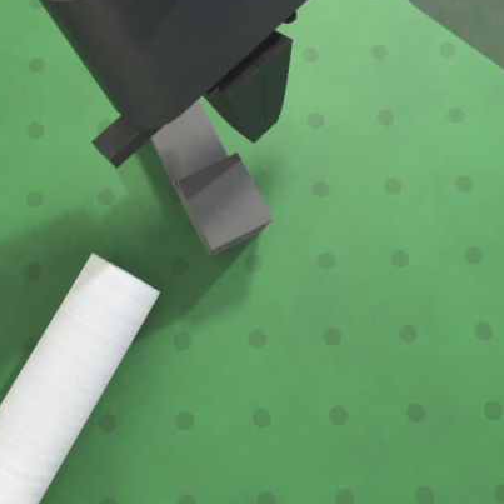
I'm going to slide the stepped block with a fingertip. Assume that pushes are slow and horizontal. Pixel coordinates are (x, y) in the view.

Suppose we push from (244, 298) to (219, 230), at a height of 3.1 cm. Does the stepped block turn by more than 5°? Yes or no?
No
